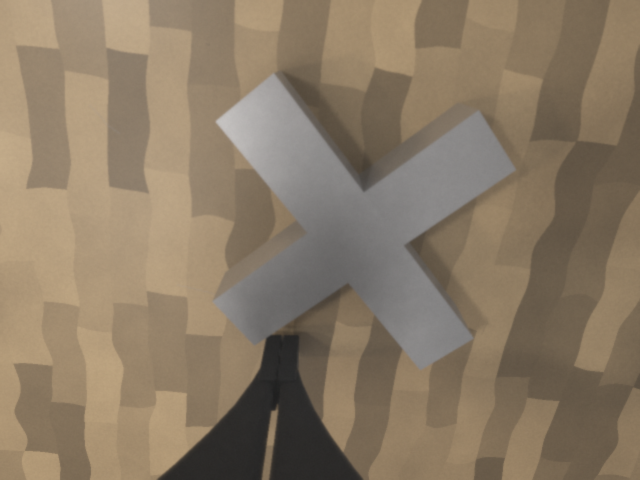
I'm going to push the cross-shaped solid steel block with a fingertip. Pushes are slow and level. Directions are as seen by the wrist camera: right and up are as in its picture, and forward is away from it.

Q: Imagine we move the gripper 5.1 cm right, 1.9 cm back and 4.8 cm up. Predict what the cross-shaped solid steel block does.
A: It slides, and turns counterclockwise by about 45° (seen from above).

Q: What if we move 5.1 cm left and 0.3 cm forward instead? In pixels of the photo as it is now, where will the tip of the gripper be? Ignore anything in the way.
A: [127, 346]

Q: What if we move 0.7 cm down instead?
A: [282, 372]
